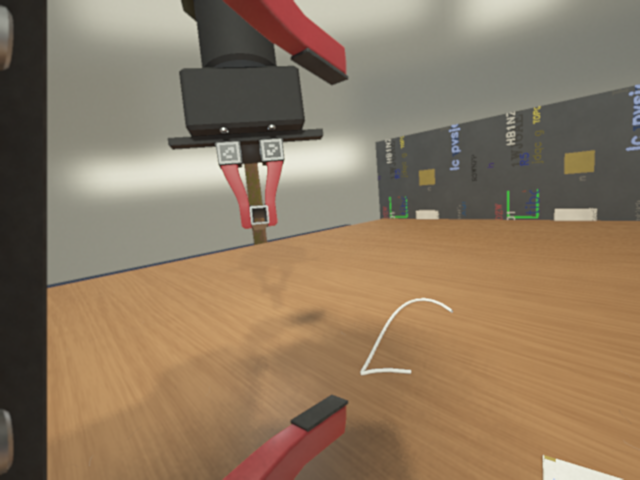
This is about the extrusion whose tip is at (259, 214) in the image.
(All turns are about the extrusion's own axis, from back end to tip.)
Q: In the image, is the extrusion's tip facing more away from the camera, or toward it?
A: Toward
